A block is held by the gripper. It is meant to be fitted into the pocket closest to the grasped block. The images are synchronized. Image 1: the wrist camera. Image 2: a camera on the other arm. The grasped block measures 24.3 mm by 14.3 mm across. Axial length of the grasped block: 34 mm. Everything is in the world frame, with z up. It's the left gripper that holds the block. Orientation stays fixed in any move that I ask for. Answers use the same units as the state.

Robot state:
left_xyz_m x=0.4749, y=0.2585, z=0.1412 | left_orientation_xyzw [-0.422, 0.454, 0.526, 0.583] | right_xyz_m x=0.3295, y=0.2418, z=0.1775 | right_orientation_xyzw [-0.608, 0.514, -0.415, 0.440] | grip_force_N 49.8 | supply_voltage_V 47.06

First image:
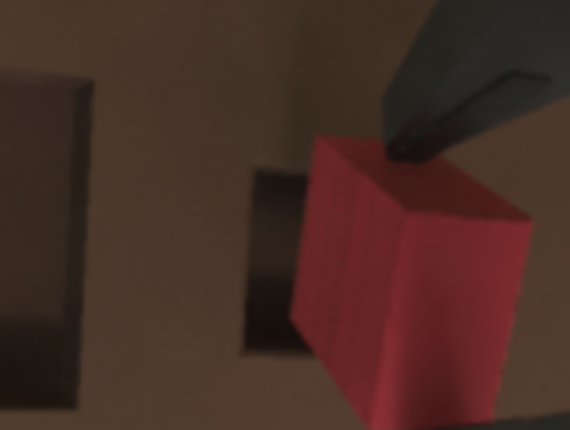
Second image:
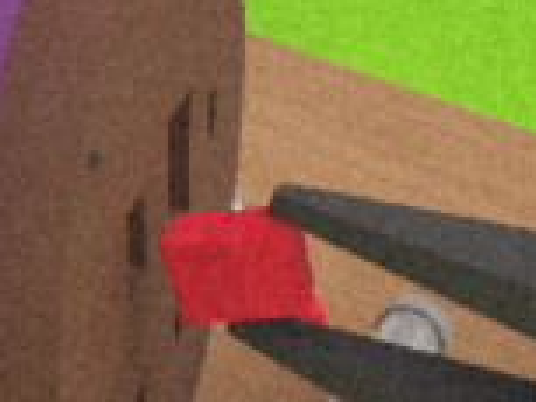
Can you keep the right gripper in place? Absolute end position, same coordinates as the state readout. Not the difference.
x=0.3295, y=0.2418, z=0.1775

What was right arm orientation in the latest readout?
[-0.608, 0.514, -0.415, 0.440]
